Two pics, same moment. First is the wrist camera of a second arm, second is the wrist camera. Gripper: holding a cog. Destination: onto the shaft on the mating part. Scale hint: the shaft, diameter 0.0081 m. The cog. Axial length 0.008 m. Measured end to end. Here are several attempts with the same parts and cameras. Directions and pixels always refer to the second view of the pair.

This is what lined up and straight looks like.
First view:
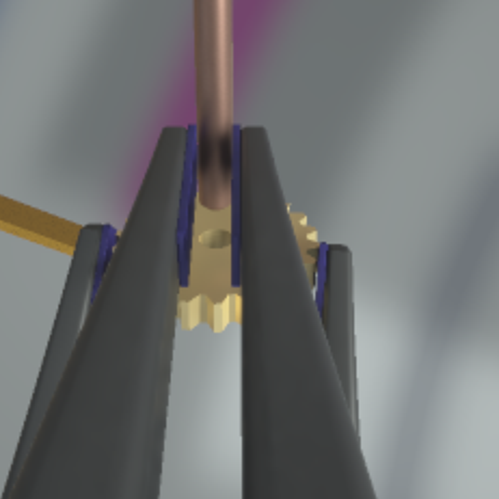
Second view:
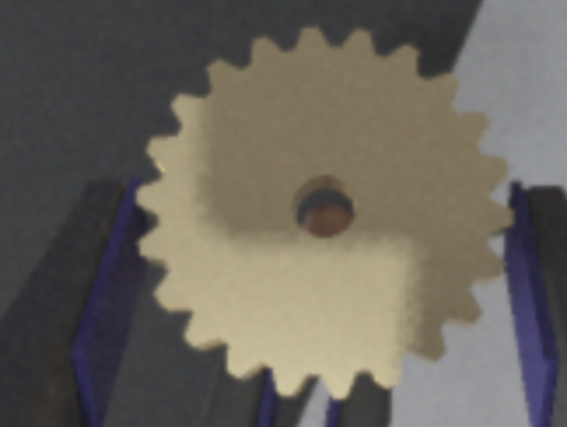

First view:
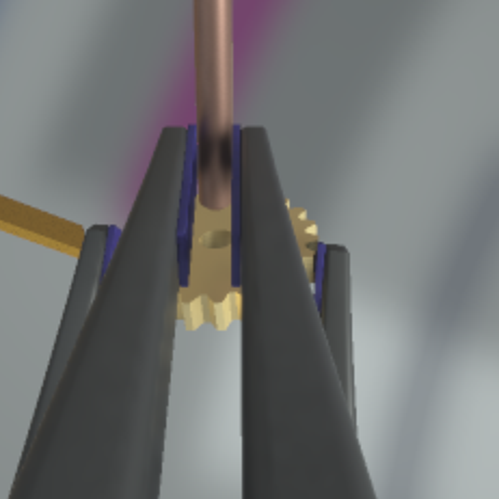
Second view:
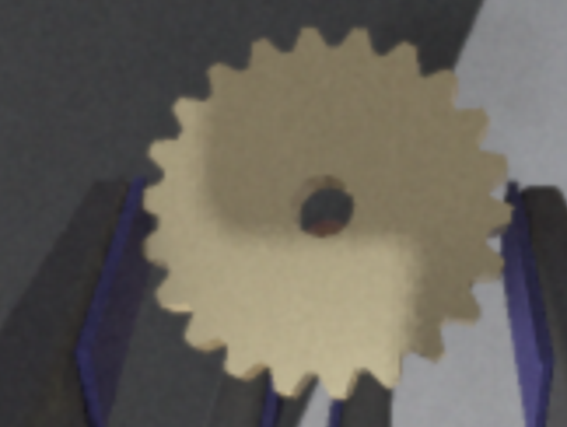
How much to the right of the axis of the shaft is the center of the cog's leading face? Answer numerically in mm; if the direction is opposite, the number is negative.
0.4
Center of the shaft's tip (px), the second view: (328, 245)
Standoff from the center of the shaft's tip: 11.2 mm
